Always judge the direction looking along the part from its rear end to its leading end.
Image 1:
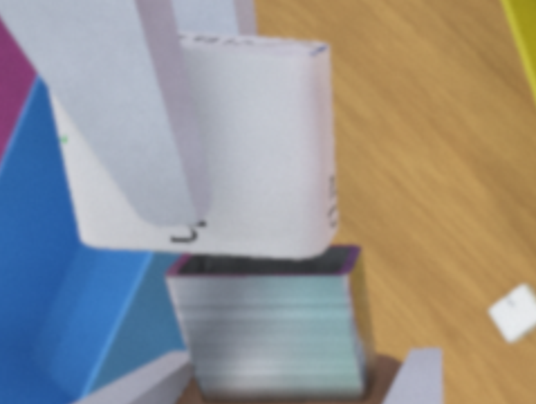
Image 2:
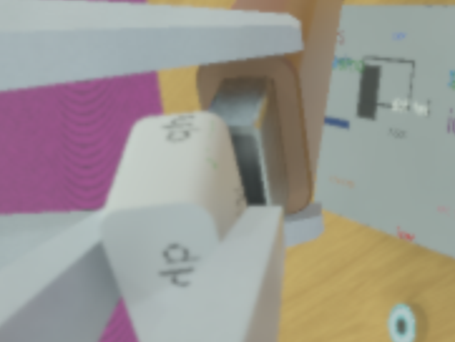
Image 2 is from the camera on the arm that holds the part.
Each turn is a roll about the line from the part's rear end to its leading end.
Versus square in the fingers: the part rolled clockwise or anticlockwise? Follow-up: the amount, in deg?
anticlockwise, 3°
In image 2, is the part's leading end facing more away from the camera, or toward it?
away
